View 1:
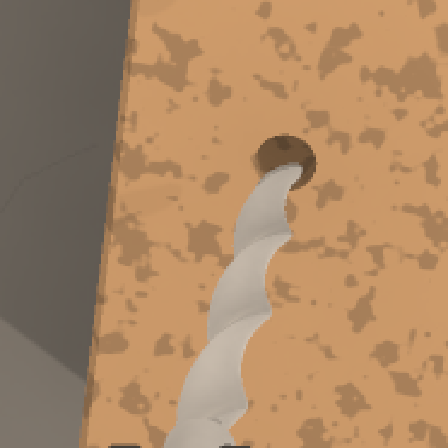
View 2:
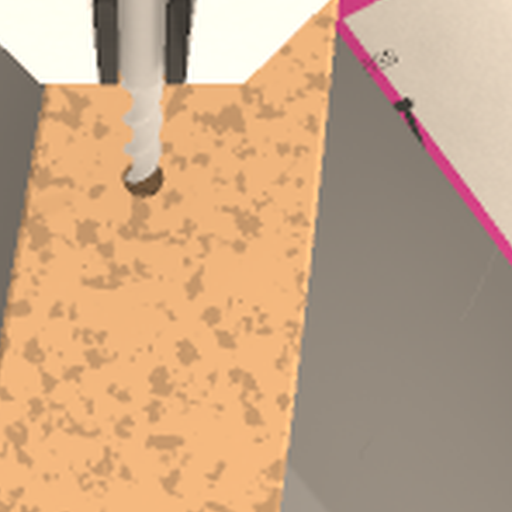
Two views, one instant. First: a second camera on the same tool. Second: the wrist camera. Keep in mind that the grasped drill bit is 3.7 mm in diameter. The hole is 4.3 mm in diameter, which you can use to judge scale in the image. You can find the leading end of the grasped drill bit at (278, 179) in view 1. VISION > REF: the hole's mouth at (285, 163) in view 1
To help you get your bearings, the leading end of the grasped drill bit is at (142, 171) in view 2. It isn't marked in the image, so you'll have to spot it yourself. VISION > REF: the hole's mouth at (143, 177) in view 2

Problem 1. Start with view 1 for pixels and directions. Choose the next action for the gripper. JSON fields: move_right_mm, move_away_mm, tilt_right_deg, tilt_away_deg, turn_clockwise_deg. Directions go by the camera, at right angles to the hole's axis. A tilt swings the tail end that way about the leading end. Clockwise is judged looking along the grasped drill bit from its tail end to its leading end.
{"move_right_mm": 0.1, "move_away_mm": 0.0, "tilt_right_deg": 0, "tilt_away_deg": 0, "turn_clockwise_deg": 0}
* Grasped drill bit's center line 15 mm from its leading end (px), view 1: (245, 295)
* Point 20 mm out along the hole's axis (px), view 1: (240, 319)
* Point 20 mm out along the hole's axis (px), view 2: (143, 116)
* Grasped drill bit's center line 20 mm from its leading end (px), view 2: (142, 107)
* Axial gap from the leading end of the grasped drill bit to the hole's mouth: 2 mm
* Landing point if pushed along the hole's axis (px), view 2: (142, 177)
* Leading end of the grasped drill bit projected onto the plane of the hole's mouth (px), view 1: (283, 163)
